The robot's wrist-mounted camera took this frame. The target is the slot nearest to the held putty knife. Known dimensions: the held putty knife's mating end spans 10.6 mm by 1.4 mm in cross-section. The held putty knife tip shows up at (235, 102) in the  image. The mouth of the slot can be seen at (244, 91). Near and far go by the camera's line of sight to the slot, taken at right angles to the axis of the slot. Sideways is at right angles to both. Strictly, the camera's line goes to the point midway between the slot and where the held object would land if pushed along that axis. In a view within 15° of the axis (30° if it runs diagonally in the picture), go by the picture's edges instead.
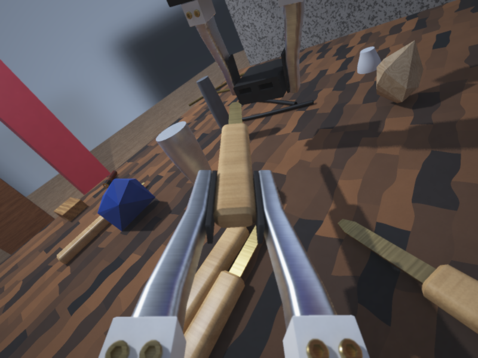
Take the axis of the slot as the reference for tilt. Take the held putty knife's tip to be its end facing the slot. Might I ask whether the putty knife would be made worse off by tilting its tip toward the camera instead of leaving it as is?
No

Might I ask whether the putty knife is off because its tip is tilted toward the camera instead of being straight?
No

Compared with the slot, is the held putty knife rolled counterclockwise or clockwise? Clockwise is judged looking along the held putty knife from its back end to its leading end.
clockwise

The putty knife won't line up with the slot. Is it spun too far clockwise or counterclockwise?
It's spun 19° too far clockwise.

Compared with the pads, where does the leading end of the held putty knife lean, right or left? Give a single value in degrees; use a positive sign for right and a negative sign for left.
0

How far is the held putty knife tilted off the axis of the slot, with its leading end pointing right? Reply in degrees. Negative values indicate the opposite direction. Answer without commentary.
-12

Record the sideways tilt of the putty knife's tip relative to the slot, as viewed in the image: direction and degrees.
Left, 12°

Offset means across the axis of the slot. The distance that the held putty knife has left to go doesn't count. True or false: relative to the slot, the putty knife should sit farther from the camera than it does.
True

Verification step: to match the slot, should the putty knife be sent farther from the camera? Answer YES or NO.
YES
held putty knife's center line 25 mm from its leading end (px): (235, 113)
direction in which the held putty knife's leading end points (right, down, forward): [-0.01, -0.63, 0.78]
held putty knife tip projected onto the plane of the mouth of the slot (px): (245, 89)
